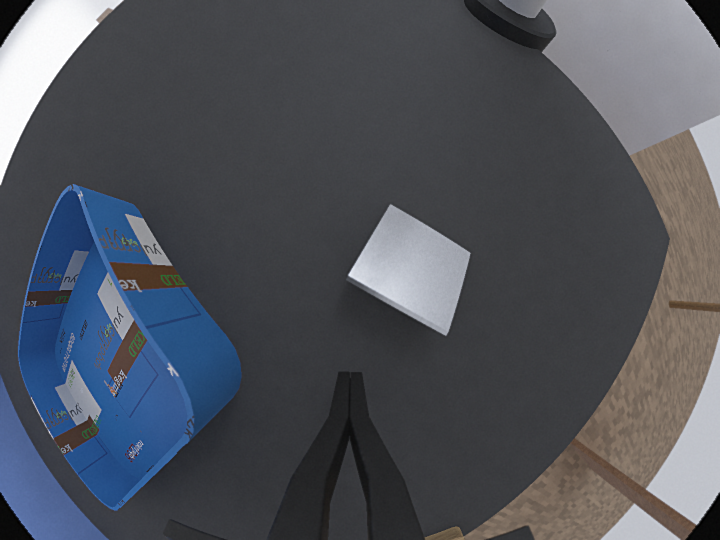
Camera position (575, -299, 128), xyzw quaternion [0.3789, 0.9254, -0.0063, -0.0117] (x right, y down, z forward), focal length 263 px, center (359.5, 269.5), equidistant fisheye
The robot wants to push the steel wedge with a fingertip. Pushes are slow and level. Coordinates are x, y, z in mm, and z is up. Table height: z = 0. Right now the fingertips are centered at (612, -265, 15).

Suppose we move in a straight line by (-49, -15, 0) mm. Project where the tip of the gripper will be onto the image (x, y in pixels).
(406, 286)

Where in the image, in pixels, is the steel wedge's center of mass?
(409, 275)

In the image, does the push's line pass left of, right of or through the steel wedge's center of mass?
Through it

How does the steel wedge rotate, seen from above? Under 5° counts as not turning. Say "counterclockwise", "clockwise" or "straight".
straight

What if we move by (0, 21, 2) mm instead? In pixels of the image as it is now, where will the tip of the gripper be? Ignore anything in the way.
(382, 414)

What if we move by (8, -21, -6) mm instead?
(306, 360)
